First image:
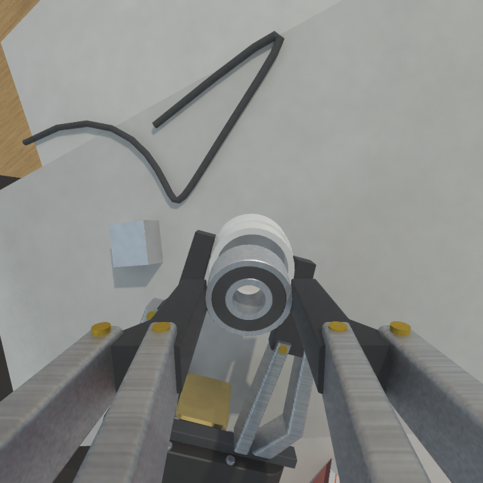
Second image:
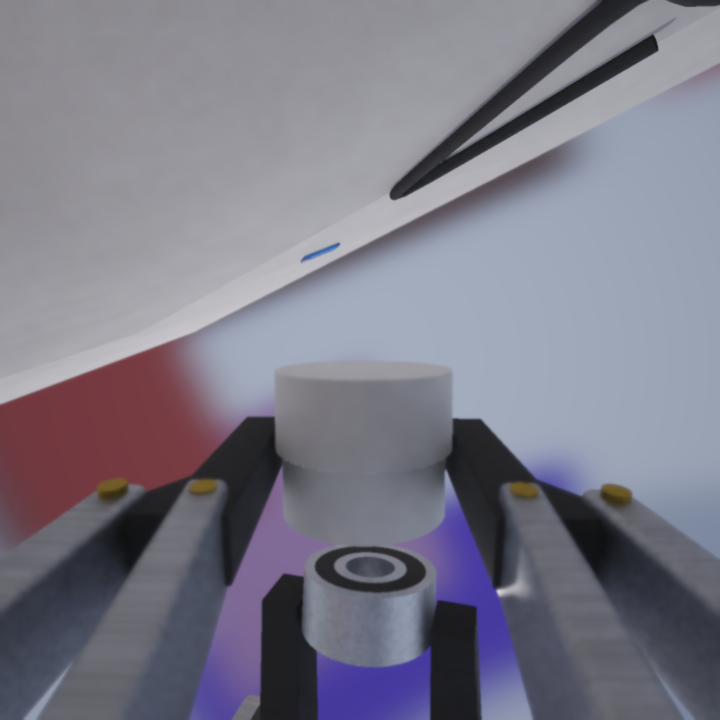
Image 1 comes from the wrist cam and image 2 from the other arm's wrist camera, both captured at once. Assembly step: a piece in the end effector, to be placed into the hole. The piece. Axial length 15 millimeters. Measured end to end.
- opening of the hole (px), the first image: (251, 269)
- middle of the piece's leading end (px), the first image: (248, 281)
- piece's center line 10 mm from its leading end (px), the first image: (248, 293)
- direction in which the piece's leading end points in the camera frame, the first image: [0.01, -0.35, 0.93]
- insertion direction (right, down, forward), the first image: [0.02, -0.23, 0.97]
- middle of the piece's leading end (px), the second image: (370, 566)
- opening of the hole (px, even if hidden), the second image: (363, 507)
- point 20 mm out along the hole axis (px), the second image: (364, 582)
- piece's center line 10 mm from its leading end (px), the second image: (368, 606)
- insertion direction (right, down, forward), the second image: [0.00, -1.00, -0.09]
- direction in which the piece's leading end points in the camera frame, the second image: [0.04, -1.00, 0.03]
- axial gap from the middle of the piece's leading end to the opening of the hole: 15.4 mm
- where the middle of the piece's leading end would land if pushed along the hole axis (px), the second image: (370, 507)
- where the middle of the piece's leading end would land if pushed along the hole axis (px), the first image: (248, 269)
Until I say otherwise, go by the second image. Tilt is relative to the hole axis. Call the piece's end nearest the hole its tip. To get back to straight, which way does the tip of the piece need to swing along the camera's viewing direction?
Toward the camera
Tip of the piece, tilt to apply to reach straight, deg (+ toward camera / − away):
7°
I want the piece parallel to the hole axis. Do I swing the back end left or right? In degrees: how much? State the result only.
2° right
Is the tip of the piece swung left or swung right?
It's swung right.
